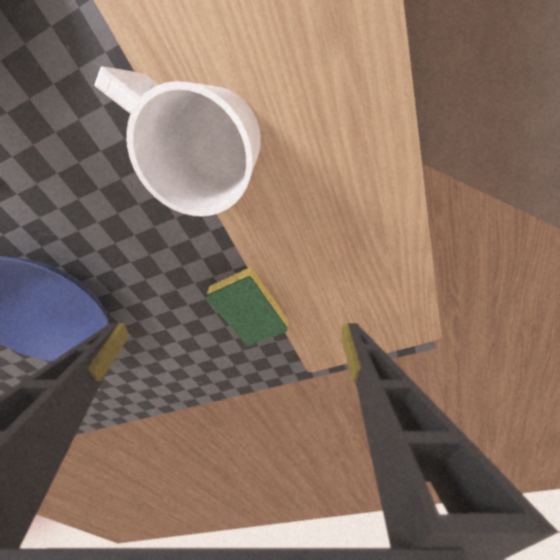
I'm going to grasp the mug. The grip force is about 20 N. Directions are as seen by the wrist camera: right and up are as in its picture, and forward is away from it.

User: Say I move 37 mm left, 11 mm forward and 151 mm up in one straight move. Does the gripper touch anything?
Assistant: No

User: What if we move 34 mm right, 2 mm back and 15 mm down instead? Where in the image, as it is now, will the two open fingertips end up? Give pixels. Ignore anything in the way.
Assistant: [200, 364] and [418, 364]

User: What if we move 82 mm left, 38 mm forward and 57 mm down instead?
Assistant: [26, 413] and [190, 413]

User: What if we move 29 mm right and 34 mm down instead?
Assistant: [190, 402] and [404, 402]

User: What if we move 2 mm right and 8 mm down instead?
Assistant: [131, 347] and [345, 347]

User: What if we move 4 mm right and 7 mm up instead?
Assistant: [135, 313] and [349, 313]

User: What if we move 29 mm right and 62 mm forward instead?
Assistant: [220, 312] and [362, 312]

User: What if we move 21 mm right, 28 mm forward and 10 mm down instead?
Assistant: [193, 337] and [367, 337]

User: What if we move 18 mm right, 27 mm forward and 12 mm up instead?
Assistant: [188, 298] and [363, 298]
